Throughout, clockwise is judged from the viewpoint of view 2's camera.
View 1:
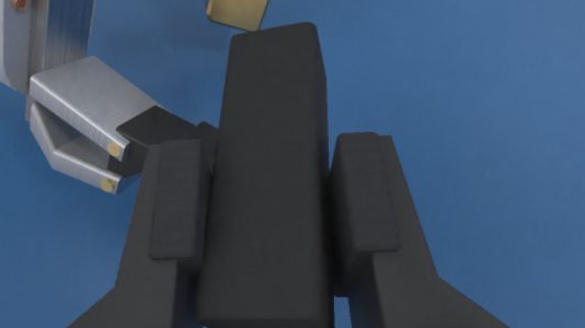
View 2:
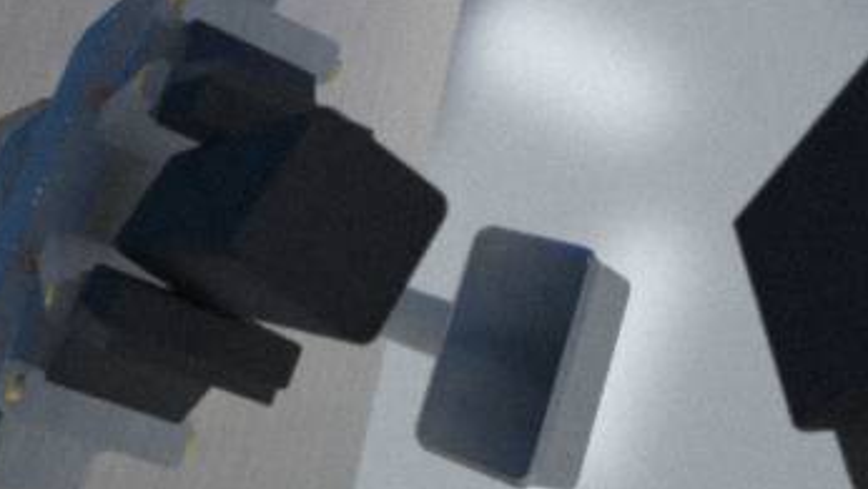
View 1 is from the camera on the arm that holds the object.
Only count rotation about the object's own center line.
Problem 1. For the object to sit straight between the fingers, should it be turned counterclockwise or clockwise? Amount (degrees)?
13° counterclockwise
